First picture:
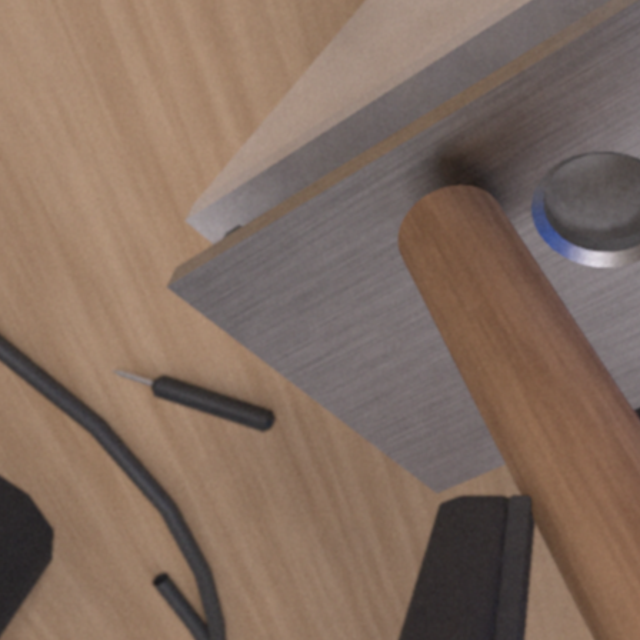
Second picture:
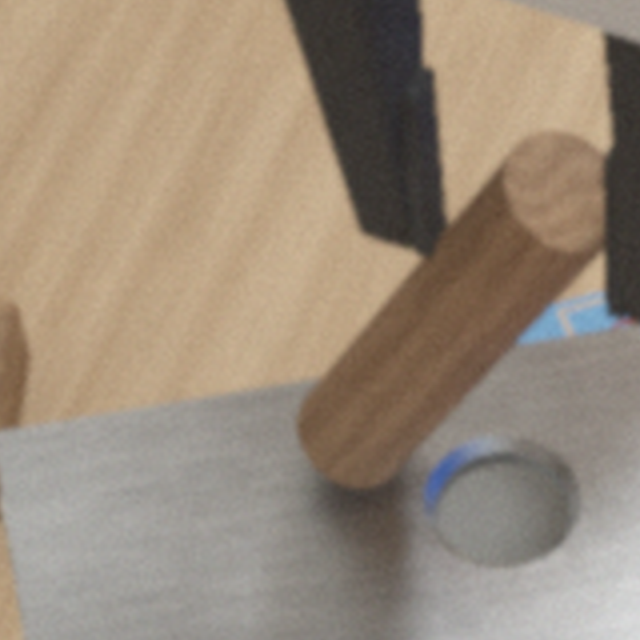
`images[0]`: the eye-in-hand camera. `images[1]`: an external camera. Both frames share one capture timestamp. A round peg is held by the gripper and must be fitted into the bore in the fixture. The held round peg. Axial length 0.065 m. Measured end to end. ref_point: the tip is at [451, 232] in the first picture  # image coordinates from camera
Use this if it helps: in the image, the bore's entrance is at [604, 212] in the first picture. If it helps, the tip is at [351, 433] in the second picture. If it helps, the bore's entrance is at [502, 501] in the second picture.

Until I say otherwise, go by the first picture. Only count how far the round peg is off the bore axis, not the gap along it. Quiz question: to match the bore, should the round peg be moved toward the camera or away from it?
Toward it
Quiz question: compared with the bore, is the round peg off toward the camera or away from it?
Away from it
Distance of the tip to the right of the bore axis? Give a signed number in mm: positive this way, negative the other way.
-19.0
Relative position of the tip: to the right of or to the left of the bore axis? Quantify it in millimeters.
Left, 19.0 mm
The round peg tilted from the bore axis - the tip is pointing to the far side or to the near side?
Far side
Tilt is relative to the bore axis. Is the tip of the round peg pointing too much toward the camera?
No
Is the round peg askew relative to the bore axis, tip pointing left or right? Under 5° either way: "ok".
Left
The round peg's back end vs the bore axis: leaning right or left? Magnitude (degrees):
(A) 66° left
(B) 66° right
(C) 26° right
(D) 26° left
C
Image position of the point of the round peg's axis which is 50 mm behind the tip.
[621, 526]
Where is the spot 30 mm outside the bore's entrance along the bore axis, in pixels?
[597, 383]
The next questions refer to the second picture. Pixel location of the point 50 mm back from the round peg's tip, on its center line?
[512, 251]
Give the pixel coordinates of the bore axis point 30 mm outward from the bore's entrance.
[492, 354]
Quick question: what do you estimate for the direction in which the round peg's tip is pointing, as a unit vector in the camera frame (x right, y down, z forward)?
[-0.46, 0.27, 0.85]
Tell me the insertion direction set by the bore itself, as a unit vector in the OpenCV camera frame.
[-0.04, 0.44, 0.90]
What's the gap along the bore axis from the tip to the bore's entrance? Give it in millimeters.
4.1 mm
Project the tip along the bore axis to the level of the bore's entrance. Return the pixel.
[354, 453]
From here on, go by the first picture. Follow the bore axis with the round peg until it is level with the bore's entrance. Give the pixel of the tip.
[456, 212]
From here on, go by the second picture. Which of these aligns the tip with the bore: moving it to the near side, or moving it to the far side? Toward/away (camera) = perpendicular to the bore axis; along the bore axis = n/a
Near side
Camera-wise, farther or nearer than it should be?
Farther
